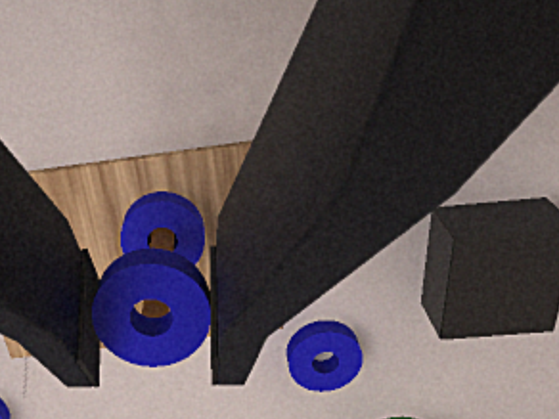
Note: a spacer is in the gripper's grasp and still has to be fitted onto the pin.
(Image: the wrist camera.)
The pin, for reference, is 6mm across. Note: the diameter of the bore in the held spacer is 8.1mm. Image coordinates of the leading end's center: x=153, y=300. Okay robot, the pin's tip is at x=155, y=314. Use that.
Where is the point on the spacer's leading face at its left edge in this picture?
x=96, y=293
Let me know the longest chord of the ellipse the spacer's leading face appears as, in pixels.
114 px
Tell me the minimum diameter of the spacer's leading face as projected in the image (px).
99 px
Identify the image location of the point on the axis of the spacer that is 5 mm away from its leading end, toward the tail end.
x=151, y=312
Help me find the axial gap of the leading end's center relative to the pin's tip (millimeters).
12.0 mm
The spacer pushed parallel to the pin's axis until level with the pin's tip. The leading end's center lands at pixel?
x=156, y=271
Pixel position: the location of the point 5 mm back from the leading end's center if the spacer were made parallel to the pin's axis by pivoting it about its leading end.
x=151, y=313
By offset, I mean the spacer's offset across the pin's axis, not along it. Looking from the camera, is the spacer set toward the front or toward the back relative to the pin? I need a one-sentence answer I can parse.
It is set toward the front.
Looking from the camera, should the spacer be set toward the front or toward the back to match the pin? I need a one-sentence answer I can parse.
It should be set toward the back.
